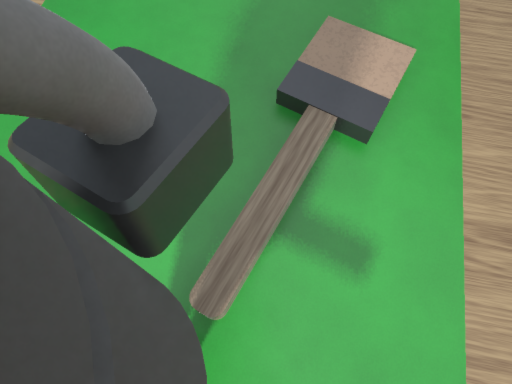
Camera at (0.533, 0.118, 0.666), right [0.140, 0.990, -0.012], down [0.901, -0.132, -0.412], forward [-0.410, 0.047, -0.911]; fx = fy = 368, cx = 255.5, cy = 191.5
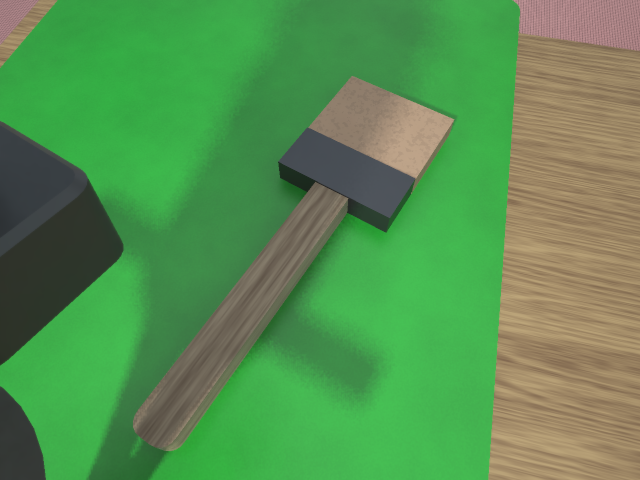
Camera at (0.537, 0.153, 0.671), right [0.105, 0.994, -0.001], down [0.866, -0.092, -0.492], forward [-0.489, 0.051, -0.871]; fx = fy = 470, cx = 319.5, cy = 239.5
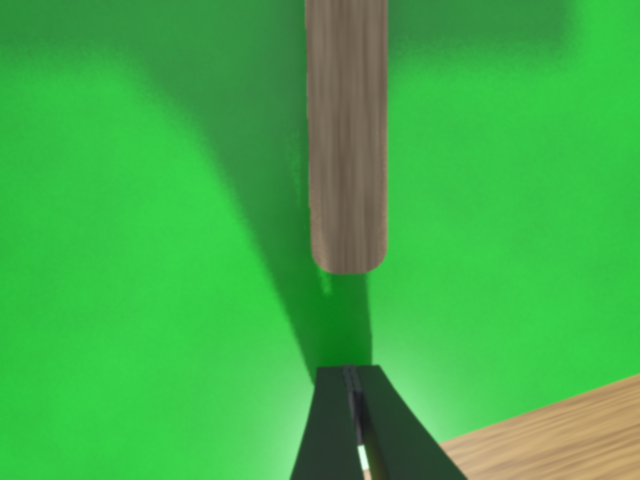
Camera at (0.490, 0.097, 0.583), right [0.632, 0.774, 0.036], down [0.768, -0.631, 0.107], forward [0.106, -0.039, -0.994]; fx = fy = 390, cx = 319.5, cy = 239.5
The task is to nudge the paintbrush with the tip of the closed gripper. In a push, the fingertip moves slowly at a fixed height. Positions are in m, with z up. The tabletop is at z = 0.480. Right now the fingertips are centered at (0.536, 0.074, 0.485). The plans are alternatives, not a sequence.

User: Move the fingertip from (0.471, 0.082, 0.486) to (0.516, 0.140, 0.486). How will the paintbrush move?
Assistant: It slides, and turns counterclockwise by about 25° (seen from above).

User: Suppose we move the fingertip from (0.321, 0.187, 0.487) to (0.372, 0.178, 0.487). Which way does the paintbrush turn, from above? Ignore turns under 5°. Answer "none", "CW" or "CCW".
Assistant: CW

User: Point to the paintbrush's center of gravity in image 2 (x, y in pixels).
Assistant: (330, 199)
